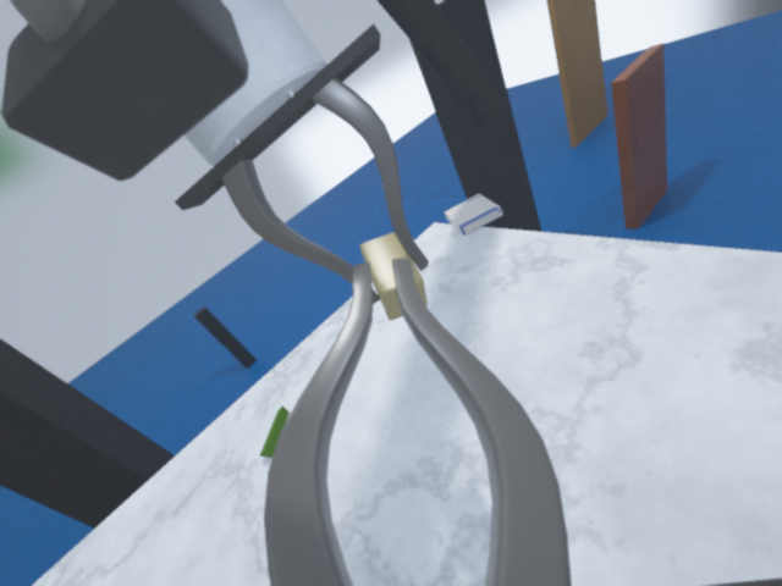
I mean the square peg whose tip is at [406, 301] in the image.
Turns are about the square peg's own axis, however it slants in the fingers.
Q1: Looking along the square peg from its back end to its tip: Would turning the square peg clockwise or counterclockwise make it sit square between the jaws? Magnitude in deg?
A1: clockwise, 21 degrees
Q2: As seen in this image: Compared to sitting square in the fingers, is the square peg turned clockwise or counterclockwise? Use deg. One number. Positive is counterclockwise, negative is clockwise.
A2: -21
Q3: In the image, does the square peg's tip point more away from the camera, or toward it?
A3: toward
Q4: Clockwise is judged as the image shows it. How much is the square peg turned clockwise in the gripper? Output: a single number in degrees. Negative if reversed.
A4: 21
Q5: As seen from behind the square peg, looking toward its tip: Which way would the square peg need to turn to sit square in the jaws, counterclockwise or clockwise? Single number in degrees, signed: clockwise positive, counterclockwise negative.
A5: 21
